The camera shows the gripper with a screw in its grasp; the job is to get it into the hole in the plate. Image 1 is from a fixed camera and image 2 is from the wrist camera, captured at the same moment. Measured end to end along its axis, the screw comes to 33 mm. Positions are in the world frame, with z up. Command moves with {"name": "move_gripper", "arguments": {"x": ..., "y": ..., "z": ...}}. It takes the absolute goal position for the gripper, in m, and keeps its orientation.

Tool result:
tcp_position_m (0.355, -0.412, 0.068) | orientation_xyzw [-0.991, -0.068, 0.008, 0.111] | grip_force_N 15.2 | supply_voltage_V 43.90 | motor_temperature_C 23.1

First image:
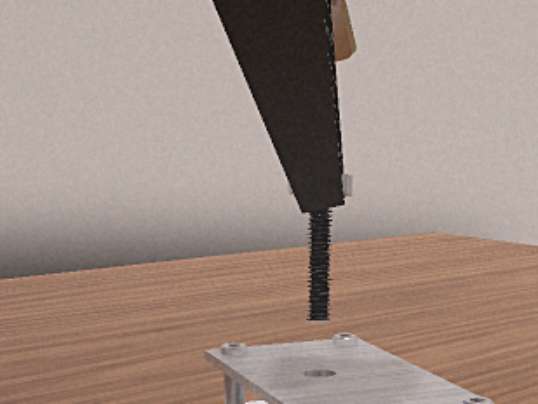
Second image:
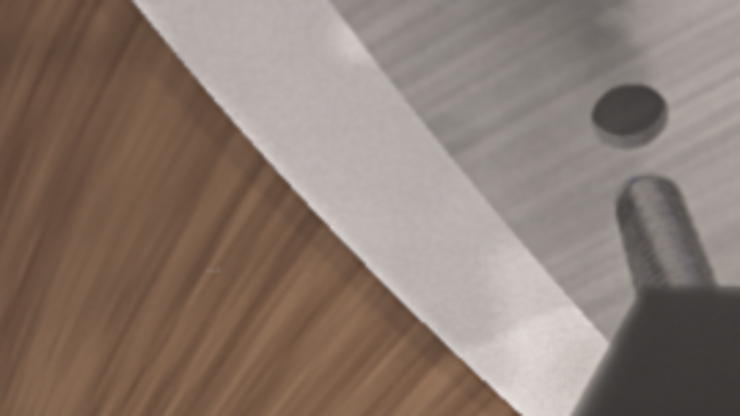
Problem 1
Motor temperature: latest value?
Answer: 23.1 C
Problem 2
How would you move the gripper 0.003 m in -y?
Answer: {"name": "move_gripper", "arguments": {"x": 0.355, "y": -0.415, "z": 0.068}}
